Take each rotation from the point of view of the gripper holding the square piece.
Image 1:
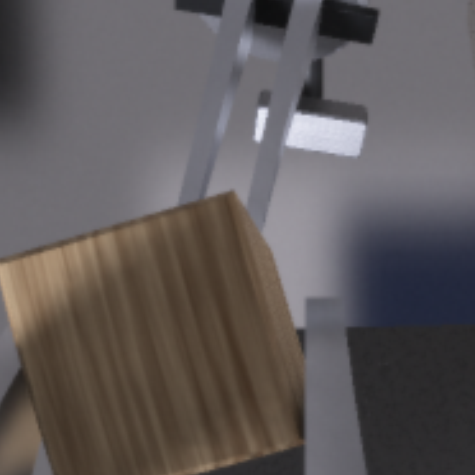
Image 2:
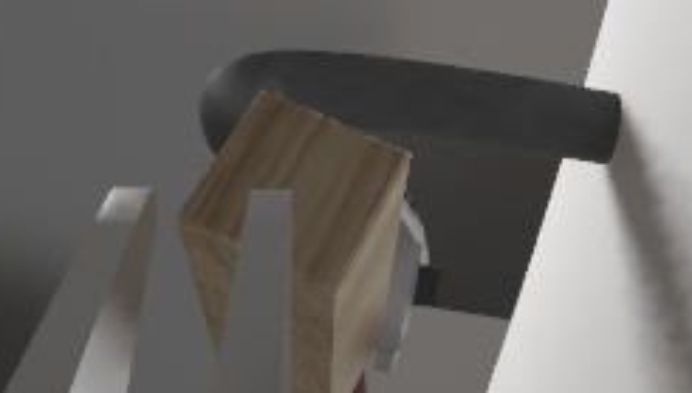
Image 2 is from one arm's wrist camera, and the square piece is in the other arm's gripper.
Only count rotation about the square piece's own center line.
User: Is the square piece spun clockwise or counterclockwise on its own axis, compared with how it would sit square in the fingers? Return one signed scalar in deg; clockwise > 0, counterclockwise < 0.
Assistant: -16
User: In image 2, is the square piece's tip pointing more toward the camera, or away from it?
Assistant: toward
